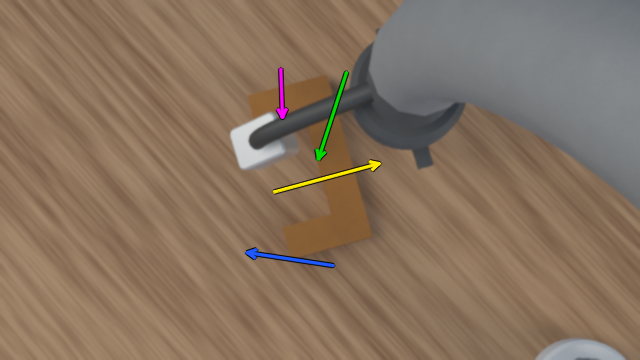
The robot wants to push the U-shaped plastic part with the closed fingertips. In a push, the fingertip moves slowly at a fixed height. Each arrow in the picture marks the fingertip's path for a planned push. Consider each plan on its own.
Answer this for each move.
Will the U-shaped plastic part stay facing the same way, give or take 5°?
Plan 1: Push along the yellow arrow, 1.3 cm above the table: No.
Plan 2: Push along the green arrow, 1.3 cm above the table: No.
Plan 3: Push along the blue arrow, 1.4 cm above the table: No.
